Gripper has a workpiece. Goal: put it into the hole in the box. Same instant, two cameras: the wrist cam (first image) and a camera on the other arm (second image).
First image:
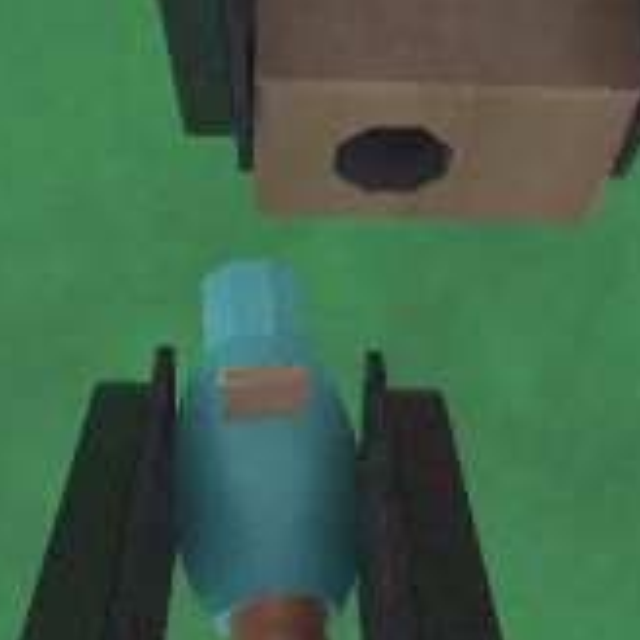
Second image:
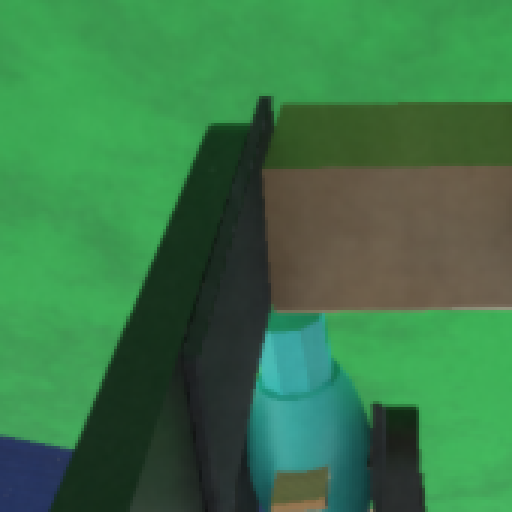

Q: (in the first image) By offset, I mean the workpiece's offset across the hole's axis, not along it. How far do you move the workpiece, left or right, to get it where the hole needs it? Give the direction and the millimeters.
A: 12.0 mm right
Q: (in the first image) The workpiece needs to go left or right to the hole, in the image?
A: Right
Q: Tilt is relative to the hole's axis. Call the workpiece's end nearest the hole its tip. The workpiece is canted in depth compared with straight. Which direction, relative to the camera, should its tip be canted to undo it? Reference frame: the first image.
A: Toward the camera
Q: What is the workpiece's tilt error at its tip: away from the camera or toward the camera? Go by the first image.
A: The tip is off by 3° away from the camera.
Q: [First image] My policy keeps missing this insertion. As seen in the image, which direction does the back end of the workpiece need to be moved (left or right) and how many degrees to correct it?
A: Left, 6 degrees
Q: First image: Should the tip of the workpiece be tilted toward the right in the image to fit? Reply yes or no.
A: yes
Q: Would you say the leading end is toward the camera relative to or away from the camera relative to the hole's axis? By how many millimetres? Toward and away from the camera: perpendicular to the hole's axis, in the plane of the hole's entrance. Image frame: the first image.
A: 5.5 mm away
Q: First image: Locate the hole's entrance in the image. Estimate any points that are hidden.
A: (392, 161)
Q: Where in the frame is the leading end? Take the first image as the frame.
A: (248, 286)
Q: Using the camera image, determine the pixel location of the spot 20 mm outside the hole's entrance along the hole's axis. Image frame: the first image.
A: (394, 379)
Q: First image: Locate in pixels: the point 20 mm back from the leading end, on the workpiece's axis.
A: (267, 501)
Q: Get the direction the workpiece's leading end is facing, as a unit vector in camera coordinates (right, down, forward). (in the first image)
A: [-0.09, -0.92, 0.39]
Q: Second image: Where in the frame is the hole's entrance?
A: (388, 271)
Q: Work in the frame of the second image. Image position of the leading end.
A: (288, 316)
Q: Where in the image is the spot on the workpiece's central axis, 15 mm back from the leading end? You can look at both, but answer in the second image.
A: (307, 426)
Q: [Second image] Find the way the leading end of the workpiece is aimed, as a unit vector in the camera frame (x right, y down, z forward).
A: [-0.10, -0.93, -0.36]
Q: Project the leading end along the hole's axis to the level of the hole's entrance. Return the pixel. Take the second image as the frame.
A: (284, 249)
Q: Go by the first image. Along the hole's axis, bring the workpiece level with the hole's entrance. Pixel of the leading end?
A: (251, 196)
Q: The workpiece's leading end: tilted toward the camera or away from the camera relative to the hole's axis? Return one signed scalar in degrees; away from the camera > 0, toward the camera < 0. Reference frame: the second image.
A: 3
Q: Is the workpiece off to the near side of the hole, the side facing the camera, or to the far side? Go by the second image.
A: far
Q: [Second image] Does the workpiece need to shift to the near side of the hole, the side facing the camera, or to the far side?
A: near
